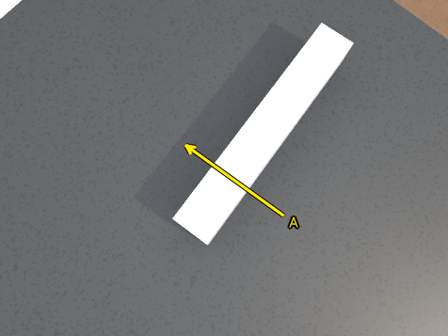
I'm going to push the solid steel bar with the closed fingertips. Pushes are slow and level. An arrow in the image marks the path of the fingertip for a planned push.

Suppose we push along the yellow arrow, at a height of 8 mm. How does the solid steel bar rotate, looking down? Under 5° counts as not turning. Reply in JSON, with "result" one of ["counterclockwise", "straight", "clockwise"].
{"result": "clockwise"}
